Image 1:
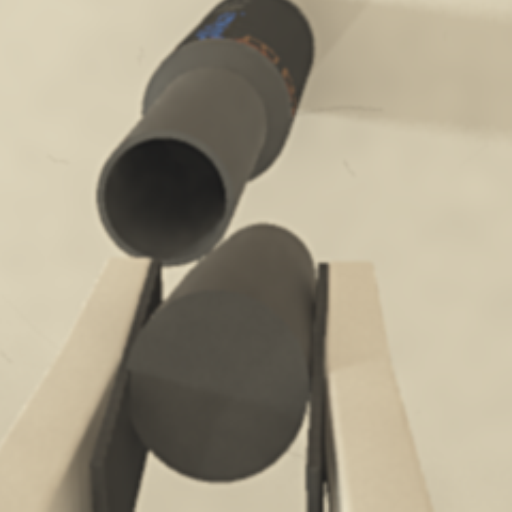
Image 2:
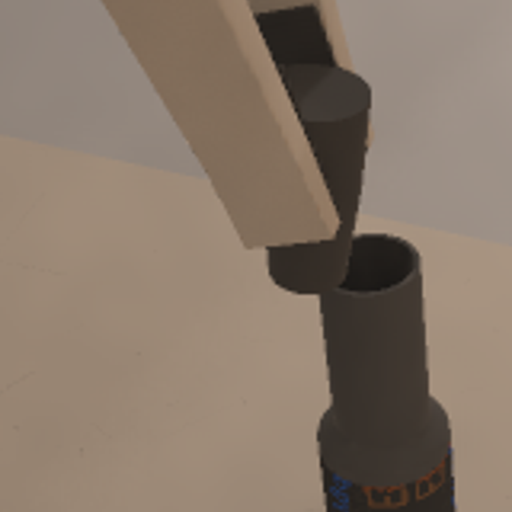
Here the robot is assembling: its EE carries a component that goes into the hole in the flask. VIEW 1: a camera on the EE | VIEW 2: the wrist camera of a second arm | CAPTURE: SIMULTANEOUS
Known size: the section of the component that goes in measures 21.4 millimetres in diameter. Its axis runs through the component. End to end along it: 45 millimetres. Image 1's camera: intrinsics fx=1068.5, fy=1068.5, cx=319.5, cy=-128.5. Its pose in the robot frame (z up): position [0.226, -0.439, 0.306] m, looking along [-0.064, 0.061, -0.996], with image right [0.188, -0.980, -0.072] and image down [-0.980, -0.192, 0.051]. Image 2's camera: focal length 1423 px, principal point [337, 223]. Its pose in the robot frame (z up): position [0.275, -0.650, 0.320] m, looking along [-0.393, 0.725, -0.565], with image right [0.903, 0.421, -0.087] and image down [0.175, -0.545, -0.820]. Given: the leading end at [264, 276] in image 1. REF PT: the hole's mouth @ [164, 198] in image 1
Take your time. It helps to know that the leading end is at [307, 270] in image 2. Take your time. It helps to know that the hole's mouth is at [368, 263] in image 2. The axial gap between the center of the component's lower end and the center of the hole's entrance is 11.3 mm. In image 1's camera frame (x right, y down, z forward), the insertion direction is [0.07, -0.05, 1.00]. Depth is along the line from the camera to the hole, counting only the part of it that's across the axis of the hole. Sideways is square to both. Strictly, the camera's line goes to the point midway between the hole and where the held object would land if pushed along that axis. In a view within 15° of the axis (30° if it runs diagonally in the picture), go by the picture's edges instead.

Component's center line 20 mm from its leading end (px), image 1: [246, 316]
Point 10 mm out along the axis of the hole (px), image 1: [151, 220]
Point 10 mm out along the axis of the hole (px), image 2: [364, 228]
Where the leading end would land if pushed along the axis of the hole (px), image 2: [312, 310]
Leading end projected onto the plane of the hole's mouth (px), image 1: [272, 248]
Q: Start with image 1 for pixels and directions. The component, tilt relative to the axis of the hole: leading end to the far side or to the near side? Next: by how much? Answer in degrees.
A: 7° to the far side
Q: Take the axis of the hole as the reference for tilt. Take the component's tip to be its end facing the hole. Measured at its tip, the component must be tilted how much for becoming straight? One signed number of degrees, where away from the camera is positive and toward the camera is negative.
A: -7°
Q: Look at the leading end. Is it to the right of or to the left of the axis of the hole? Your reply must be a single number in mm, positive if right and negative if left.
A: 21
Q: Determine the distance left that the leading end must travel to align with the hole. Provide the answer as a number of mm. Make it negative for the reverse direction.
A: 21
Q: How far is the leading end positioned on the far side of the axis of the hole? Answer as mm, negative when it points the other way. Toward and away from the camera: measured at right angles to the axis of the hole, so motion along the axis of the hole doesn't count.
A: 0
